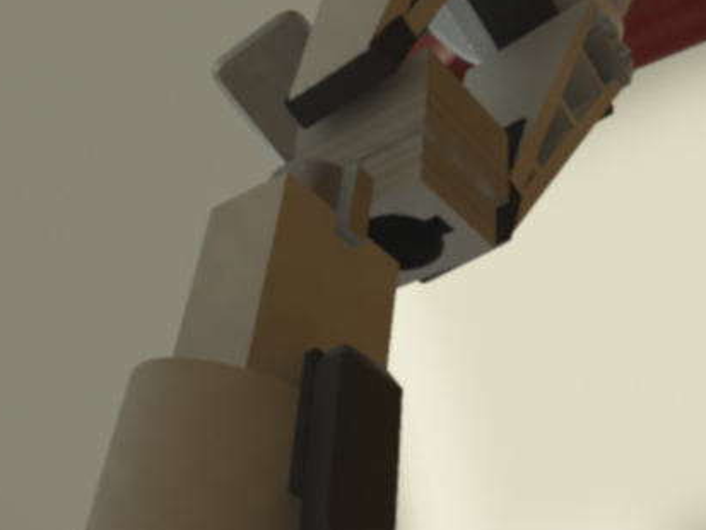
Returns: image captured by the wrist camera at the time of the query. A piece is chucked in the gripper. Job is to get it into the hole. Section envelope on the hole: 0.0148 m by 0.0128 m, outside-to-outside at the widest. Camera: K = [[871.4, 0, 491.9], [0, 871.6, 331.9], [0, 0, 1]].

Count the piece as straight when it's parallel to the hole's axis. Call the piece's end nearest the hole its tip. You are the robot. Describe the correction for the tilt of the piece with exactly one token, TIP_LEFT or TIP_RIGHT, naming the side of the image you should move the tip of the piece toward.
TIP_LEFT
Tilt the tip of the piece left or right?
Left
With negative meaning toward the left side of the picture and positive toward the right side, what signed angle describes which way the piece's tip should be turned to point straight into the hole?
-3°
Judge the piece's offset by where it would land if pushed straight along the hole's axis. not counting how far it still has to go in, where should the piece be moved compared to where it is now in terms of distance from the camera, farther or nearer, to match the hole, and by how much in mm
farther, 12.4 mm
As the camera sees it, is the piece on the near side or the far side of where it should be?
the near side
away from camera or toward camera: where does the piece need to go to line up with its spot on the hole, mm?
away from camera, 12.4 mm
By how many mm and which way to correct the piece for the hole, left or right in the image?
11.3 mm right
